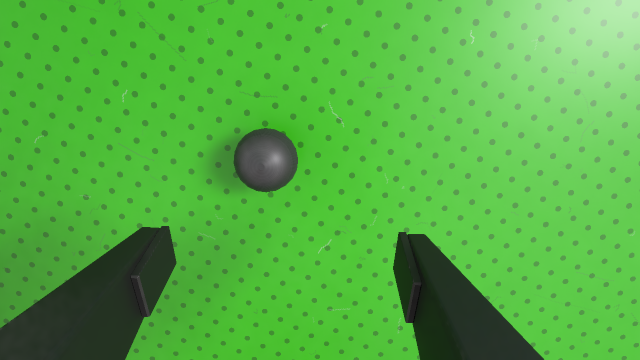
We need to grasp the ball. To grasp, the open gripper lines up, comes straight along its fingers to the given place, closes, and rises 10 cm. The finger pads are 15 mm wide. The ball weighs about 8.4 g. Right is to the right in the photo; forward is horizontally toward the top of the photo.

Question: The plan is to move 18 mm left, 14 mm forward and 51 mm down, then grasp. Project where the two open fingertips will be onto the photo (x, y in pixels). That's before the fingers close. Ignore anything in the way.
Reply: (173, 167) and (333, 171)

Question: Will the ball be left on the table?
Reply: Yes.
